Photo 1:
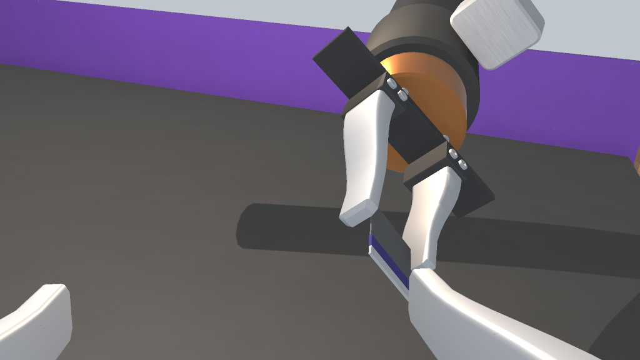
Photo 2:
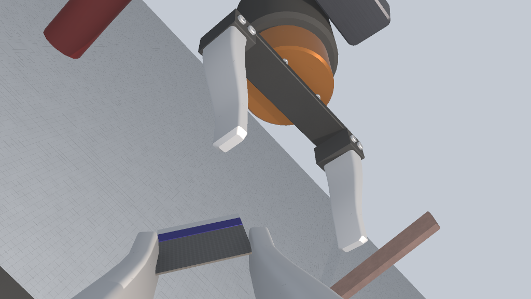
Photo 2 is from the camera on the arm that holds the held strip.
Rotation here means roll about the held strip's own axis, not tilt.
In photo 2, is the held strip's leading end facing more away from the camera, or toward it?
Away
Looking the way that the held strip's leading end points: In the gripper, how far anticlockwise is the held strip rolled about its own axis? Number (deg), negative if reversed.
8
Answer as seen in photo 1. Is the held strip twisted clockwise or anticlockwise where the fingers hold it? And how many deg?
Clockwise, 8°
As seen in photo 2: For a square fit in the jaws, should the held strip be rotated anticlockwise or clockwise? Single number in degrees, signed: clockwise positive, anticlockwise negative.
8
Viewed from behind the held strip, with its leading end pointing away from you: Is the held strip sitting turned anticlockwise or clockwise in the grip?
Anticlockwise
